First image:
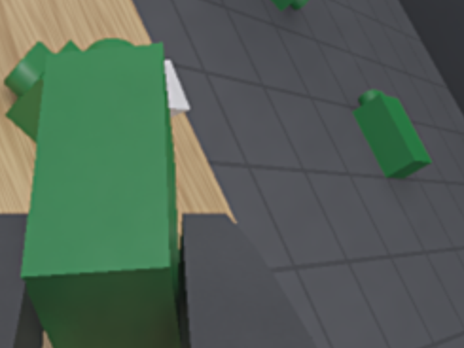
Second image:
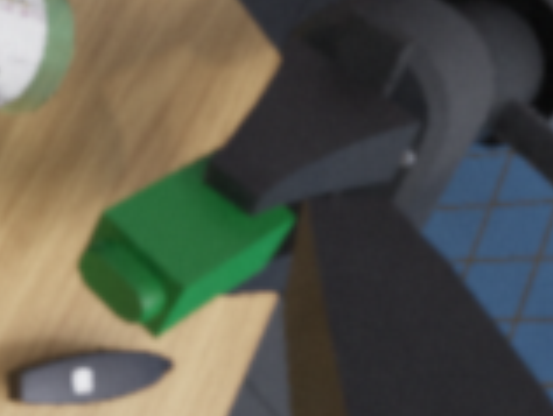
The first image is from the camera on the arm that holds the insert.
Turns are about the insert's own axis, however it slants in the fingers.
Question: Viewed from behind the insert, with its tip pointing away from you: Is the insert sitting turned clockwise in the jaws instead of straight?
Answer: No
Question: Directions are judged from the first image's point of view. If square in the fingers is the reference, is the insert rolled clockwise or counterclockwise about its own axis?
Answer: Counterclockwise
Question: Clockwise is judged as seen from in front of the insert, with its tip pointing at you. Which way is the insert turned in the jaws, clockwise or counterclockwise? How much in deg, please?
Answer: Clockwise, 6 degrees
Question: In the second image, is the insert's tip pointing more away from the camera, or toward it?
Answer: Toward
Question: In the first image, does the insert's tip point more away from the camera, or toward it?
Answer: Away
